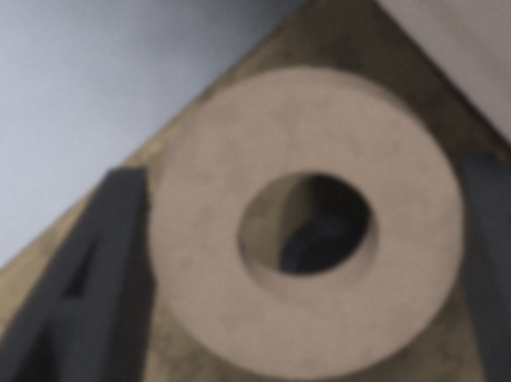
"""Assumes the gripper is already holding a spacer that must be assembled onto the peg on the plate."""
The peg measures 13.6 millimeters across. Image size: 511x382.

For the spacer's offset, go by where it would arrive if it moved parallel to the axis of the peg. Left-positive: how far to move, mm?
-3 mm
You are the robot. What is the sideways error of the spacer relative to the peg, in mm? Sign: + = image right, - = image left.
-3 mm
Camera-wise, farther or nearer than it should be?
Nearer
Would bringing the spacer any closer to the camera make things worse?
Yes
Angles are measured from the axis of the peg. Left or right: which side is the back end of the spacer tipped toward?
Right
